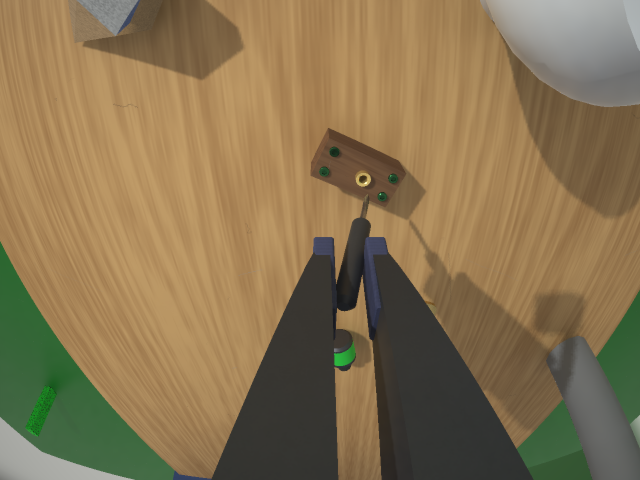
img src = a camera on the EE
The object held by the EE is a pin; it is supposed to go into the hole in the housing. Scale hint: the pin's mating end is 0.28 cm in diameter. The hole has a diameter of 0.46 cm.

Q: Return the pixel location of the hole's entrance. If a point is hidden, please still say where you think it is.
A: (363, 179)
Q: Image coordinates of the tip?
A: (367, 194)
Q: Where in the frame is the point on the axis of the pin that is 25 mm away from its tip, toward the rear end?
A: (361, 223)
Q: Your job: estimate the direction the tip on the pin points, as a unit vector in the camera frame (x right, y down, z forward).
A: [0.22, -0.63, 0.75]
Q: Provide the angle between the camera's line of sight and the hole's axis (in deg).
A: 26
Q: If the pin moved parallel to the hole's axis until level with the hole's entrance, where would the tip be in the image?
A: (365, 185)
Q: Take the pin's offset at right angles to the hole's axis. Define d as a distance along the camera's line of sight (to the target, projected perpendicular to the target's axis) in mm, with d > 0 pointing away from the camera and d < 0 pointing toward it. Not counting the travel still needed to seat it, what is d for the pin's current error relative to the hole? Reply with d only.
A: 4
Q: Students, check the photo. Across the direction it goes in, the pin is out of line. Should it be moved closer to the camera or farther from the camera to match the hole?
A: Closer
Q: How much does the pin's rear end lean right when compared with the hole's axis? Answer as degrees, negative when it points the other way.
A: -14
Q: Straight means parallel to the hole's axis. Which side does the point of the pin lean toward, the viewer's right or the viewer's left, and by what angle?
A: The viewer's right, 14°
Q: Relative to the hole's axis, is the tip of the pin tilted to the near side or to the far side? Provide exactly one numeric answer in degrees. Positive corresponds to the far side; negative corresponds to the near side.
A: -1
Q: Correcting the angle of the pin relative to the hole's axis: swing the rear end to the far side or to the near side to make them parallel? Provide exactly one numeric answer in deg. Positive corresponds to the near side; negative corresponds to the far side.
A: 1
